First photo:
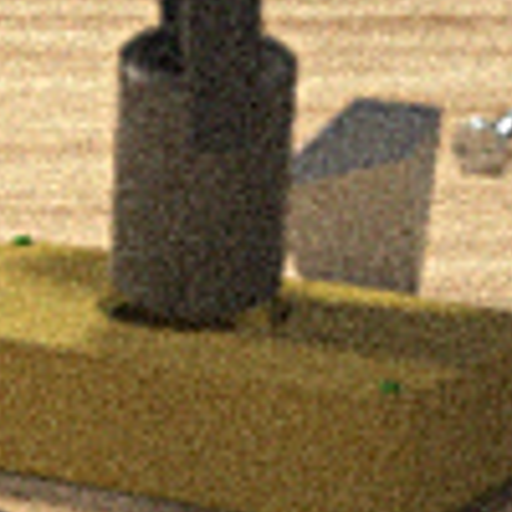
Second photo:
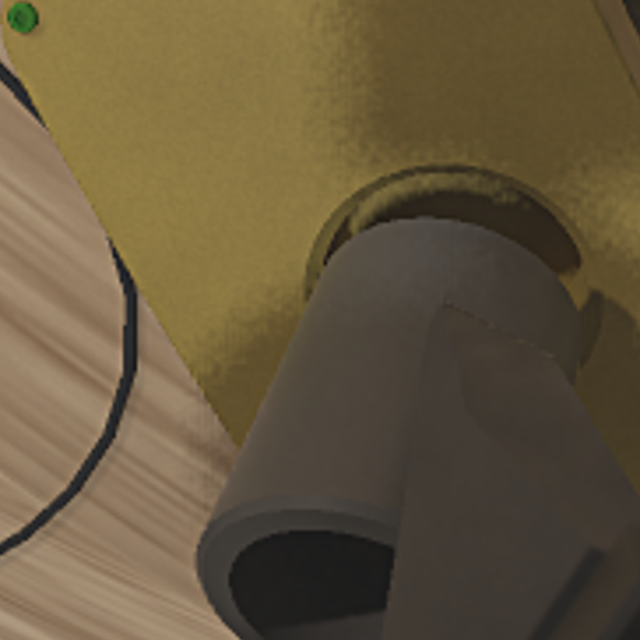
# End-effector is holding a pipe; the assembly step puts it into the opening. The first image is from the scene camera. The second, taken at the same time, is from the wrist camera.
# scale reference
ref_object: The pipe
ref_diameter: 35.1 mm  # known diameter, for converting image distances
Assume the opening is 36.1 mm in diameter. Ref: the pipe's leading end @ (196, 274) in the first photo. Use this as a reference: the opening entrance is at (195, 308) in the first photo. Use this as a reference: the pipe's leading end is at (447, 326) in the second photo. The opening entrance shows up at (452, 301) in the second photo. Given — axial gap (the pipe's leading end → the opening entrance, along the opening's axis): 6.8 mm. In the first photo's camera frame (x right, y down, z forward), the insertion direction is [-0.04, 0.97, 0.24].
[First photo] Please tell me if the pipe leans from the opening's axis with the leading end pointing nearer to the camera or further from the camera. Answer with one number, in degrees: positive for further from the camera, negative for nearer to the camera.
14
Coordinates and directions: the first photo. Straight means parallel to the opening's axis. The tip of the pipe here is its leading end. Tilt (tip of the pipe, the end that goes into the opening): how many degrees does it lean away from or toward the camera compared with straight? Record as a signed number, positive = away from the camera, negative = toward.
14°
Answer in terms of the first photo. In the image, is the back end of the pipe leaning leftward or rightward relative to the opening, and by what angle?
Rightward, 2°
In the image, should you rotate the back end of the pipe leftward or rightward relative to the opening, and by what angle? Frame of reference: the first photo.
Leftward, 2°
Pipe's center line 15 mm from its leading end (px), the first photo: (200, 207)
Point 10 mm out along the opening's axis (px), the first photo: (197, 259)
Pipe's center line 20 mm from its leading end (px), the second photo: (411, 433)
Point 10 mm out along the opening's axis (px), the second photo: (444, 338)
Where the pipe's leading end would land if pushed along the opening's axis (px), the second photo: (452, 301)
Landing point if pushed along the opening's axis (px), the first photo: (195, 308)
